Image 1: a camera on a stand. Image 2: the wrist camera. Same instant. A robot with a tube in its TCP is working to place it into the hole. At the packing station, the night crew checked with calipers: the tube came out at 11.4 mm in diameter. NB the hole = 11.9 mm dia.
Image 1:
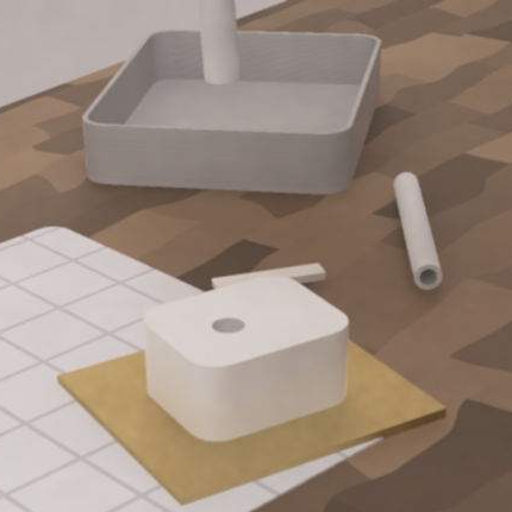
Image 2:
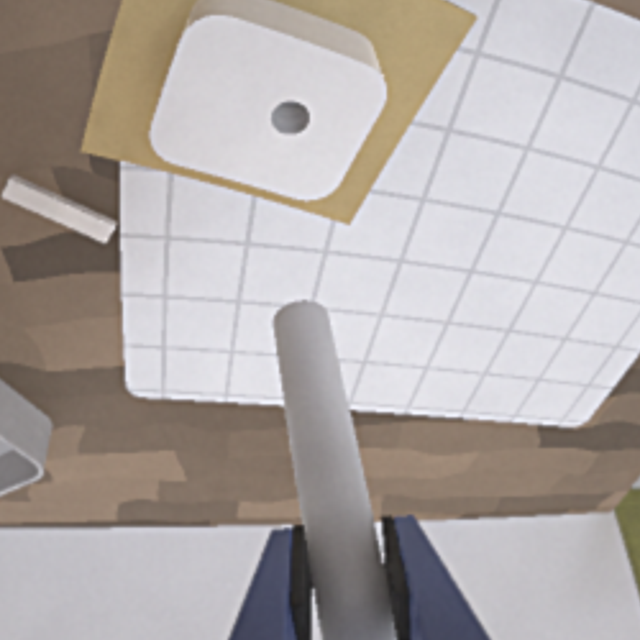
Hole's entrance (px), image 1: [228, 325]
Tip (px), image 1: [222, 77]
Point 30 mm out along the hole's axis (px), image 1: [226, 247]
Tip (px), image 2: [300, 320]
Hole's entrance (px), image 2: [290, 118]
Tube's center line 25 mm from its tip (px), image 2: [318, 419]
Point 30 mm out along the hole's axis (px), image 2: [292, 168]
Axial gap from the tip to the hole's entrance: 89 mm
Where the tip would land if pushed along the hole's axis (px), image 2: [290, 117]
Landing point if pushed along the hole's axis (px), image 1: [228, 325]
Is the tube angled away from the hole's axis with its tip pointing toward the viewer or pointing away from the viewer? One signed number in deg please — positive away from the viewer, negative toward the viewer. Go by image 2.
0
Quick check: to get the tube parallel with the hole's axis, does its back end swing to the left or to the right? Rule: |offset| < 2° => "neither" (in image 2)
Left
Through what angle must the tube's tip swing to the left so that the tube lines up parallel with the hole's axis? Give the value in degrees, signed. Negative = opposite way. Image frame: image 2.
-5
